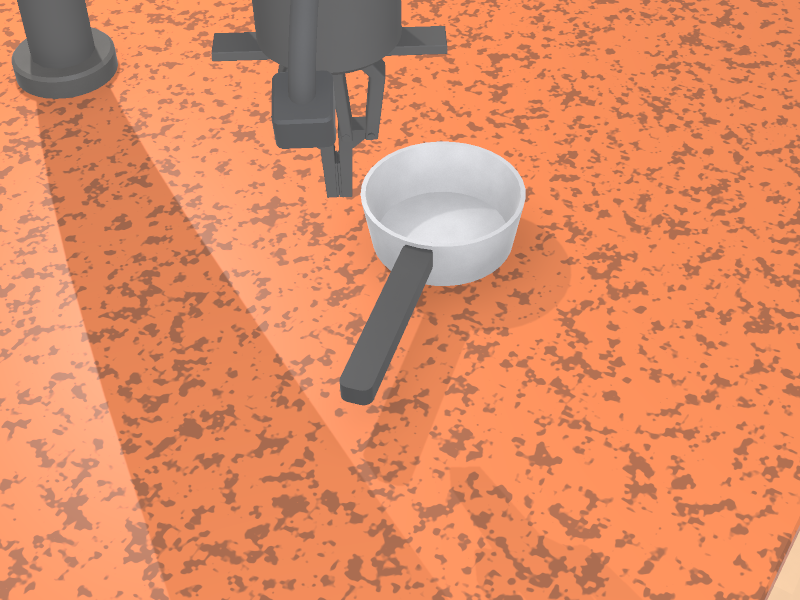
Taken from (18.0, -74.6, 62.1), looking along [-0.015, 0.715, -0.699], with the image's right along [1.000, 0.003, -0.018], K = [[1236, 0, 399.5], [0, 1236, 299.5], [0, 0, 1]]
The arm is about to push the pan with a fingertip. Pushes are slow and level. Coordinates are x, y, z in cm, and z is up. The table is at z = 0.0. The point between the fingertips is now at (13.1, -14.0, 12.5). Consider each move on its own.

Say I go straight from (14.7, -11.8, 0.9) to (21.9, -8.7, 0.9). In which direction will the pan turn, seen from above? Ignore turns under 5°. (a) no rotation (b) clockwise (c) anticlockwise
c

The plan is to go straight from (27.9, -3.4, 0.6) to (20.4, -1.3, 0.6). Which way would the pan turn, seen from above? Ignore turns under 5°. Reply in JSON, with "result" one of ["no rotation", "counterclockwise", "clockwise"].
{"result": "counterclockwise"}

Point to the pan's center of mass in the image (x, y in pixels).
(437, 230)

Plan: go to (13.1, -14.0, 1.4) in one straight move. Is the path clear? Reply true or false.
true

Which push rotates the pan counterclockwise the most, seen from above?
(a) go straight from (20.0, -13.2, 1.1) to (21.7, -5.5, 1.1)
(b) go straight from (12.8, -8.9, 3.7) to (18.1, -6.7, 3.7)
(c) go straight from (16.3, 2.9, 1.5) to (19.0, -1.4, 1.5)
(a)

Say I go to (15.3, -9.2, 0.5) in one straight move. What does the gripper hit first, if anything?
The pan

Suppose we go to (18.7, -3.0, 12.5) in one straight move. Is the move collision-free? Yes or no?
Yes

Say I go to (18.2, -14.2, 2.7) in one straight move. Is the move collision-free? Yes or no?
No
